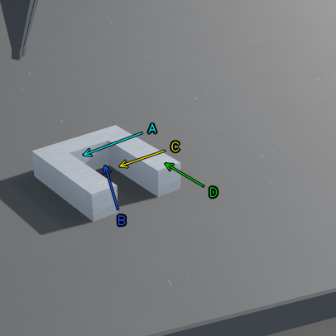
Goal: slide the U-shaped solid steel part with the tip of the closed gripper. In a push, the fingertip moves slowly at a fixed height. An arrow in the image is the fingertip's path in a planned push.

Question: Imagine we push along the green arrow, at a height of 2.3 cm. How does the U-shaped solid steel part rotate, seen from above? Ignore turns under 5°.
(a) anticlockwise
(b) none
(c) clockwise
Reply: a

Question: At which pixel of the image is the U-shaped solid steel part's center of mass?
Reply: (101, 166)

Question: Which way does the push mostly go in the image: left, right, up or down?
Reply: left
